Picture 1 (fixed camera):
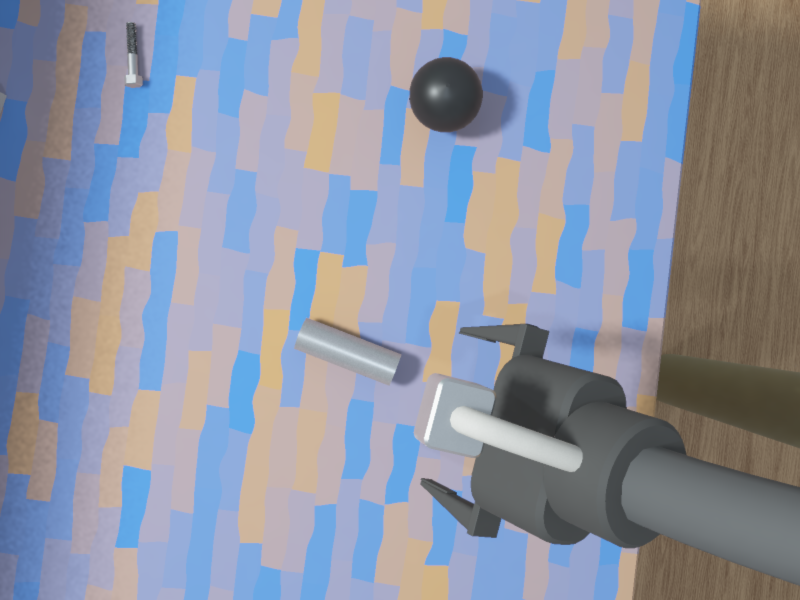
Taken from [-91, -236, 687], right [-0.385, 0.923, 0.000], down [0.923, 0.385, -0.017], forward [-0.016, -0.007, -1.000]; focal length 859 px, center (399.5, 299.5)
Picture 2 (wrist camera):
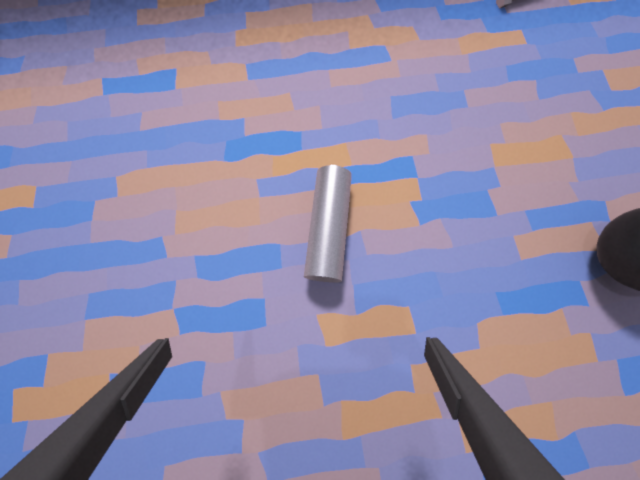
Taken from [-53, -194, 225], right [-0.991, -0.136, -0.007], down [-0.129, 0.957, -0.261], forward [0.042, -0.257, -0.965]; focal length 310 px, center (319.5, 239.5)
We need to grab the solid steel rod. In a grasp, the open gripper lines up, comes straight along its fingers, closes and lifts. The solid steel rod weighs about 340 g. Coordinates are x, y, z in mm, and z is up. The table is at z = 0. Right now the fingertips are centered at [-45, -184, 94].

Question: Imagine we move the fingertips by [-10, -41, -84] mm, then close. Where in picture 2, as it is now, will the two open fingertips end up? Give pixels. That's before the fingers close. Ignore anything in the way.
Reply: [257, 278] and [403, 277]

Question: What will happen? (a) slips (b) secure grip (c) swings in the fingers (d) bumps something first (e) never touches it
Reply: b

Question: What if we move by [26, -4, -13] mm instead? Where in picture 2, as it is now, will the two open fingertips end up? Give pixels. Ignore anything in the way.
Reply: [132, 327] and [358, 326]

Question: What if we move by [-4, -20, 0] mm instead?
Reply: [192, 297] and [436, 296]

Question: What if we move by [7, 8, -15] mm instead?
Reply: [166, 361] and [396, 360]

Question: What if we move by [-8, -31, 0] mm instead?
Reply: [207, 273] and [447, 272]

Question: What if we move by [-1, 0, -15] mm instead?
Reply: [188, 344] and [415, 343]

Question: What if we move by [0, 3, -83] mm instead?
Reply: [229, 342] and [384, 341]

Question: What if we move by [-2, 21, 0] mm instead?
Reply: [162, 405] and [428, 404]
